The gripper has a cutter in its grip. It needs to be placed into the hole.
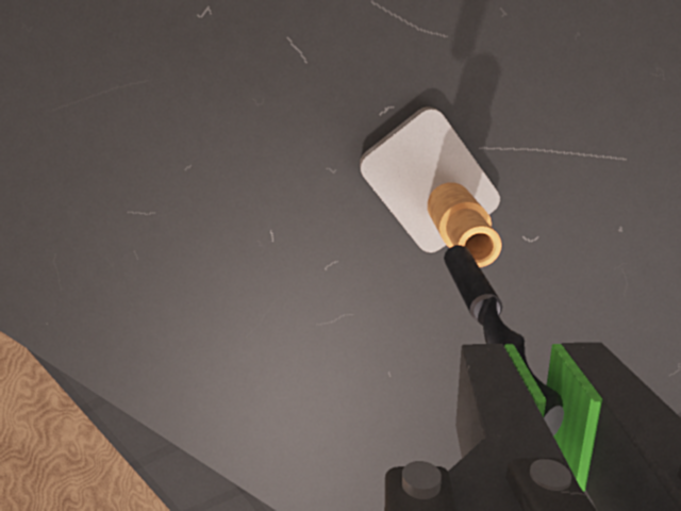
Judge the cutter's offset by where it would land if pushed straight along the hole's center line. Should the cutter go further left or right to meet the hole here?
right
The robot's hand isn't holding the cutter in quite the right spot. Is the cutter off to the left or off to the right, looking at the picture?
It's off to the left.
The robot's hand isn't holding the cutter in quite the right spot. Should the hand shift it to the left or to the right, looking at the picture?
It should shift it to the right.
